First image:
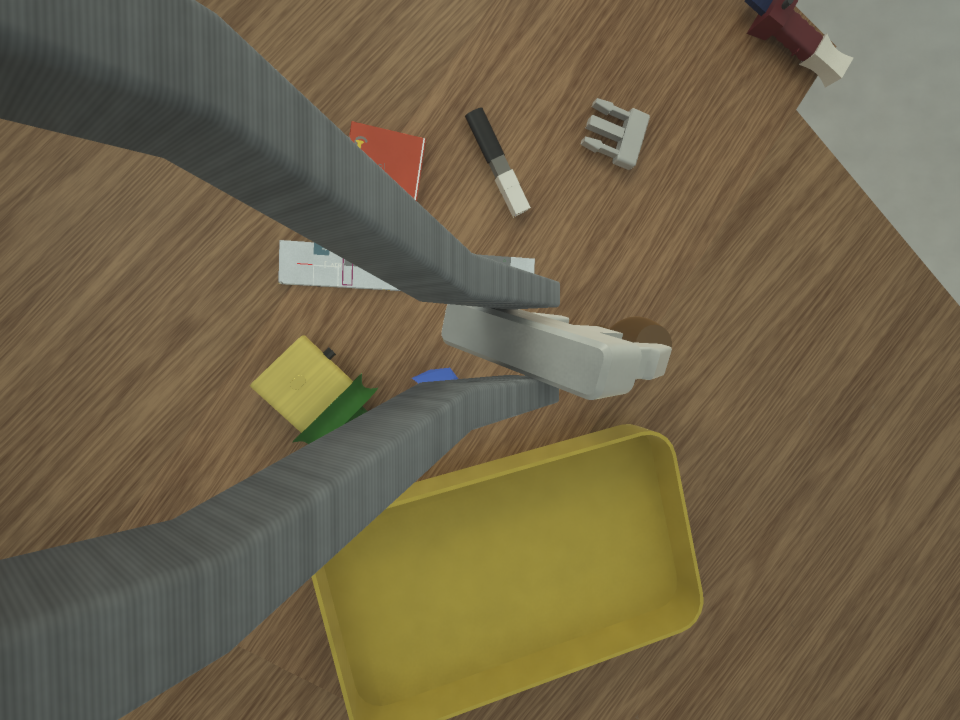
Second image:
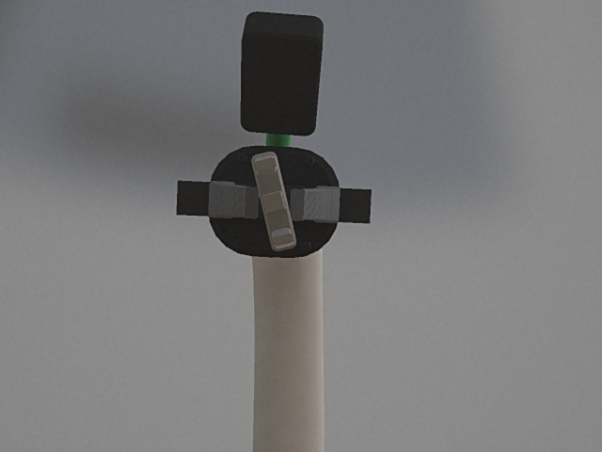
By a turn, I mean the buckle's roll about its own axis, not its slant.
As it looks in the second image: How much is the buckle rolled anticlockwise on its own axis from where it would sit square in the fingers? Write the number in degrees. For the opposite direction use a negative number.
16

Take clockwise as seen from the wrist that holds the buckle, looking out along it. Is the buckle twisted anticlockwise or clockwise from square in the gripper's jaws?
clockwise

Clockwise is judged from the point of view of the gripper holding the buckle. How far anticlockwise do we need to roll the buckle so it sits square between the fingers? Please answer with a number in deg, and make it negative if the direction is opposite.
16

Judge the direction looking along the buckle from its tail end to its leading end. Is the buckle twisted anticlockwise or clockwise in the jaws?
clockwise
